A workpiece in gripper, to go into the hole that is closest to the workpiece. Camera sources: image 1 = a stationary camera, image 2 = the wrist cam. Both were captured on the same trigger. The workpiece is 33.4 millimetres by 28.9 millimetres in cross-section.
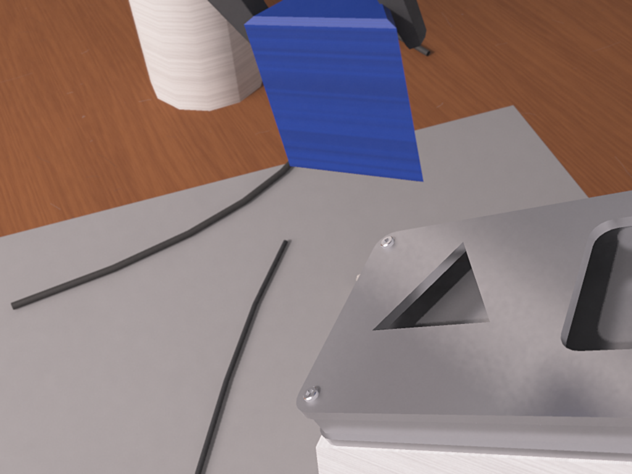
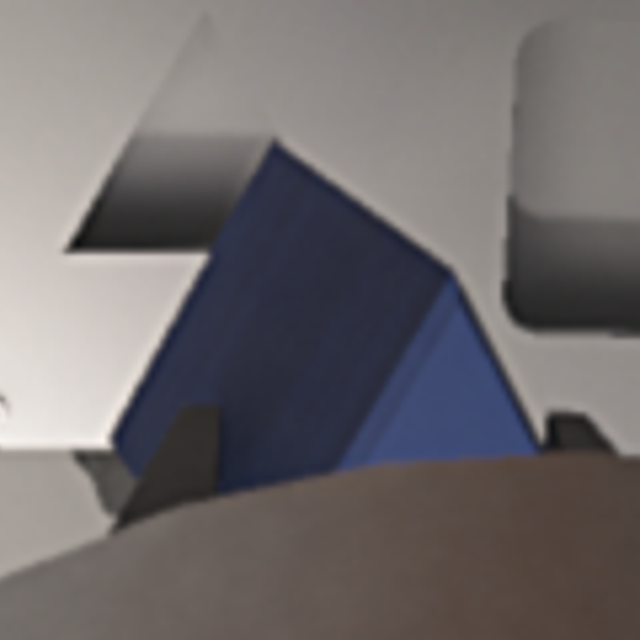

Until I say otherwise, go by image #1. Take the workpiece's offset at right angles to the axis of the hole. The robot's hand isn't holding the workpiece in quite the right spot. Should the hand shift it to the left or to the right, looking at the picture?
It should shift it to the left.

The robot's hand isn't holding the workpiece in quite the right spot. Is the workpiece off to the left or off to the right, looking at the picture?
It's off to the right.

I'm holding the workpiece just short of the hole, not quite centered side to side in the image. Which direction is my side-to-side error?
Rightward.

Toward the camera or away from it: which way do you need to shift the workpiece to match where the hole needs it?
Away

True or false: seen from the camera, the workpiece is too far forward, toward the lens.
True

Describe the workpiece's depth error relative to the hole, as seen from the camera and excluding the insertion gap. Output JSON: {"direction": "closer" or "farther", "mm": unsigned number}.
{"direction": "closer", "mm": 5.6}

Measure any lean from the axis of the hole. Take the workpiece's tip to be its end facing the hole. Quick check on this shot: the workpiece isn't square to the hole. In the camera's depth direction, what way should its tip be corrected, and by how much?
Toward the camera, 15°

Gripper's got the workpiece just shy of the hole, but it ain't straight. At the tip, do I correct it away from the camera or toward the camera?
Toward

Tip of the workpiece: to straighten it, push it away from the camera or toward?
Toward

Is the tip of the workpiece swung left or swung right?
It's swung left.

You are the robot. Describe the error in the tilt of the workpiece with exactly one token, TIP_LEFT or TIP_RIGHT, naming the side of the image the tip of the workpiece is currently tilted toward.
TIP_LEFT

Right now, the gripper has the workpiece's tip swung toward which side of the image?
Left
